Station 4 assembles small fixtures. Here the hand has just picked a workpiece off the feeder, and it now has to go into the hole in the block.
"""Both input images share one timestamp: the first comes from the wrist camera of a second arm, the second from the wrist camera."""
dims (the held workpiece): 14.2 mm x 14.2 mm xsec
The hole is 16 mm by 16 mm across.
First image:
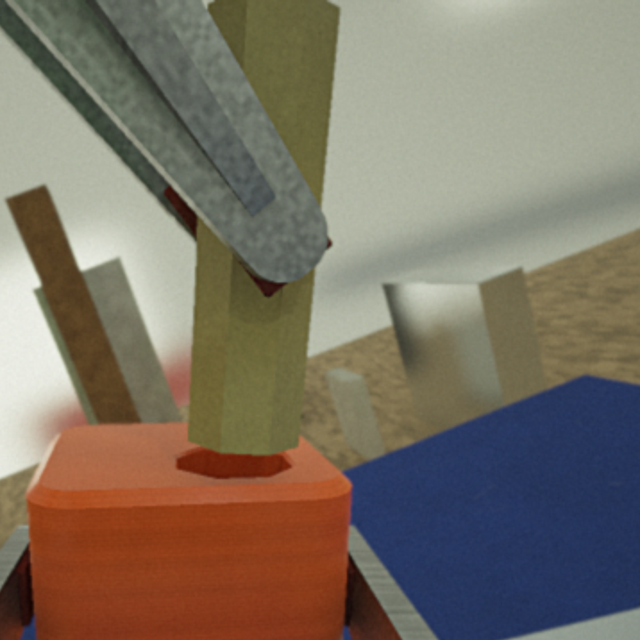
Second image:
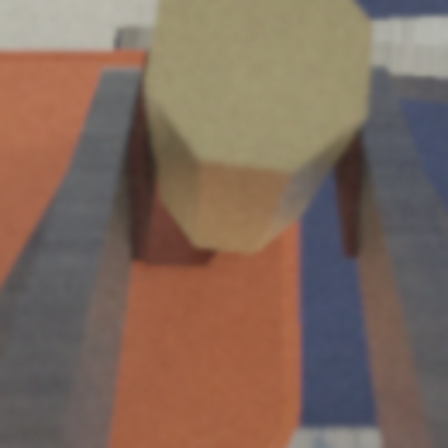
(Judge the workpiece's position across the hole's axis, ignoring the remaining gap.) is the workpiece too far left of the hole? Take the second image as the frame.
no

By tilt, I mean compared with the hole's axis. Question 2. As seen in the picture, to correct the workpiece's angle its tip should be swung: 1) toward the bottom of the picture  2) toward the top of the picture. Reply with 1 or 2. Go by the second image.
2

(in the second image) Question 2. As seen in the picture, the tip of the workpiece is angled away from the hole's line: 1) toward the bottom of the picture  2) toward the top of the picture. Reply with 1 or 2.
1

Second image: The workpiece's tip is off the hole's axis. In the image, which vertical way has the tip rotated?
Down

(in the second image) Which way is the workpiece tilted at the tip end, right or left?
Left

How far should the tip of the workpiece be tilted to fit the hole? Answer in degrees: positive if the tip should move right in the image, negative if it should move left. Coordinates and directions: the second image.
+3°
